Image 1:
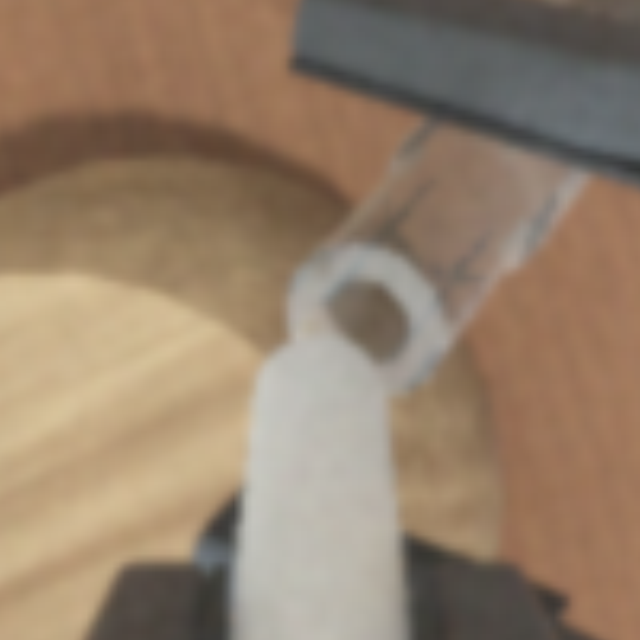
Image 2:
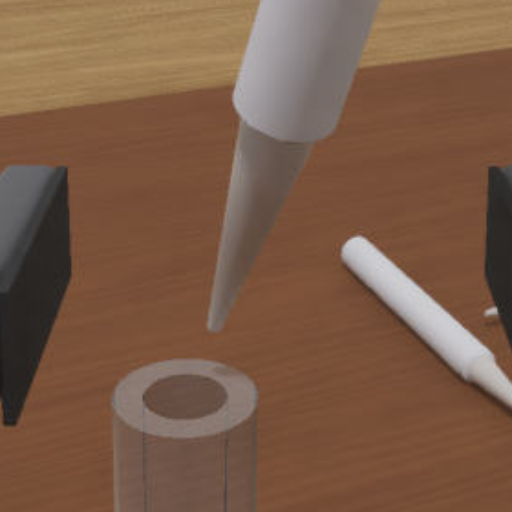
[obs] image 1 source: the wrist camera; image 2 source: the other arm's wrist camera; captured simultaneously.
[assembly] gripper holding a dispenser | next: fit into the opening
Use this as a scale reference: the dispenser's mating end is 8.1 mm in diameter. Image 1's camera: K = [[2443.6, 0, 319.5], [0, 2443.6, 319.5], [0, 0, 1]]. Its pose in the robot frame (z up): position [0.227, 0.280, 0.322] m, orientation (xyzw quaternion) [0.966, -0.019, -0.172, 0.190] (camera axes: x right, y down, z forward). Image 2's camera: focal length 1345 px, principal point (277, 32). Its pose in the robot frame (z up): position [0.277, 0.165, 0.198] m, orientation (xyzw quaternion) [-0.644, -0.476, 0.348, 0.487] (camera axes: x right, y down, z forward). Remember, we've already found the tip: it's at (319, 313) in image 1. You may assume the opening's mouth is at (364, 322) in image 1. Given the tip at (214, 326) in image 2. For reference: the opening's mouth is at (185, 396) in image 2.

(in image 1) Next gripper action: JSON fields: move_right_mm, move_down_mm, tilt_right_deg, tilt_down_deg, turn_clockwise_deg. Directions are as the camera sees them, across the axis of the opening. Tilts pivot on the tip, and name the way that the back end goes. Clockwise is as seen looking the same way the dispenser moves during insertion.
{"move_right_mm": 2.1, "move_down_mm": 3.5, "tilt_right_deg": -19, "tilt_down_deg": 10, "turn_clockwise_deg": 0}
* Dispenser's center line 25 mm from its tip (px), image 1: (319, 381)
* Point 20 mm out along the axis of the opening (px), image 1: (293, 407)
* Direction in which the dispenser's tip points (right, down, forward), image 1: [0.00, -0.23, 0.97]
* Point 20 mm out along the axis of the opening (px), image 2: (184, 226)
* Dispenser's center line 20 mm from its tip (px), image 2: (258, 189)
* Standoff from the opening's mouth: 6.9 mm
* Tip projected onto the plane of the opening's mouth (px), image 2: (214, 383)
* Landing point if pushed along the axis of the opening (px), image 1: (343, 285)
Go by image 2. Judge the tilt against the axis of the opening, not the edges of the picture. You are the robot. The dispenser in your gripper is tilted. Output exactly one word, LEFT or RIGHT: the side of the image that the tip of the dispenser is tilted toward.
LEFT
